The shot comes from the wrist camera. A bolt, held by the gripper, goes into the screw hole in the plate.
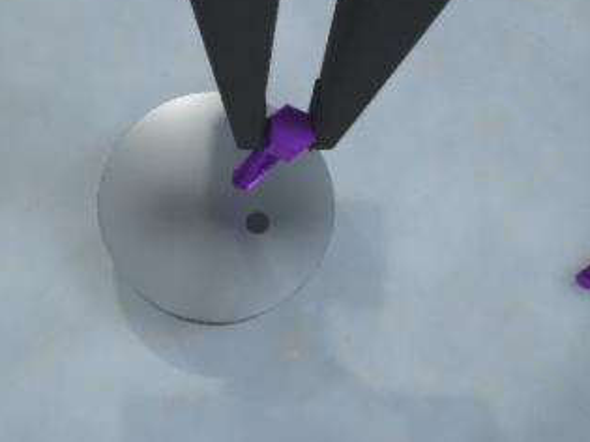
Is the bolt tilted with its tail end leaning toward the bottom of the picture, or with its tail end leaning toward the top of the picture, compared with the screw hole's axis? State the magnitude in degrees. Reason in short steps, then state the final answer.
Tip at (242, 179)
50 mm back along its center line: (291, 129)
If it were straight, that would be at (254, 126)
The difference has a component of 1.5 px toward the bottom of the picture
At about 3.62 px/mm, that's 1.5 / 3.62 = 0.4 mm
Its tail end leans asin(0.4 / 50) = 0° that way
Final answer: 0°

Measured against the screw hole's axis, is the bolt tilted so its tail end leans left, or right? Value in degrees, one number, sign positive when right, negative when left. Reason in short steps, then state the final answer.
Tip at (242, 179)
50 mm back along its center line: (291, 129)
If it were straight, that would be at (254, 126)
The difference has a component of 37.4 px right
At about 3.83 px/mm, that's 37.4 / 3.83 = 9.8 mm
Its tail end leans asin(9.8 / 50) = 11° that way, so its tip points left
Final answer: 11

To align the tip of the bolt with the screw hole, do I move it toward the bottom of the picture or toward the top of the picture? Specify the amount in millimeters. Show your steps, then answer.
Tip at (242, 179), screw hole at (257, 222)
Gap along the axis ≈ 24.4 mm
Pushed straight in, it lands at (238, 197)
Its miss has a component of 25.3 px toward the top of the picture
Scale that way ≈ 2.58 px/mm
Offset = 25.3 / 2.58 = 9.8 mm
Final answer: 9.8 mm down

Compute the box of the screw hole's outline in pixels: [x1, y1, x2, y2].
[245, 210, 269, 234]

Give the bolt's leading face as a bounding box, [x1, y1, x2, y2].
[231, 168, 253, 190]

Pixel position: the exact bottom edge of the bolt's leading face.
(242, 190)

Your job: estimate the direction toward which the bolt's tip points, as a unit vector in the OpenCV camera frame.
[-0.20, 0.21, 0.96]

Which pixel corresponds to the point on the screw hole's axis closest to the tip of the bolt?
(263, 207)
